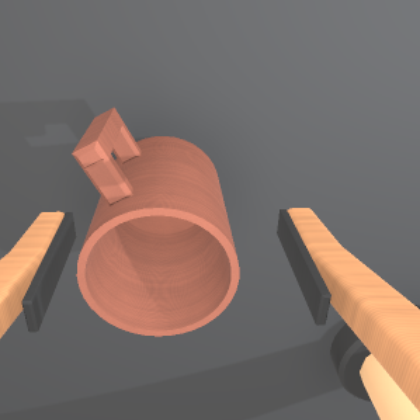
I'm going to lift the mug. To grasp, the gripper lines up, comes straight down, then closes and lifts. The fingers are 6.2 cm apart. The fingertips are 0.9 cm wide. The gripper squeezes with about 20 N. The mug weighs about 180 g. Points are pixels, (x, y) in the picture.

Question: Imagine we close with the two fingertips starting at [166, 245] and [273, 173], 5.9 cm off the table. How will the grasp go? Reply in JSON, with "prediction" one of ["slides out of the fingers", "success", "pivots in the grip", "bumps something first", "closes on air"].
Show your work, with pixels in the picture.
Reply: Way in: clear.
The fingers overlap it by 2.4 cm from their tips.
Width at the pads: 0.3 cm
Once gripped, the pads press on it head-on.
Weight: about 180 g
Center of mass: [156, 210], 3.3 cm horizontally from the middle of where it's gripped
The pads can hold that.
Answer: {"prediction": "success"}
